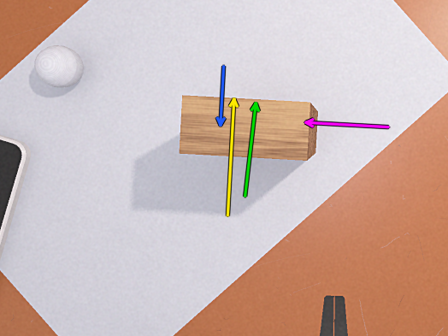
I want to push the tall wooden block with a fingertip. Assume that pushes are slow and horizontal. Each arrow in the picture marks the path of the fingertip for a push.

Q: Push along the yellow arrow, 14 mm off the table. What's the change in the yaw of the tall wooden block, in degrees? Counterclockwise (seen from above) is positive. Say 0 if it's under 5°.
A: -32
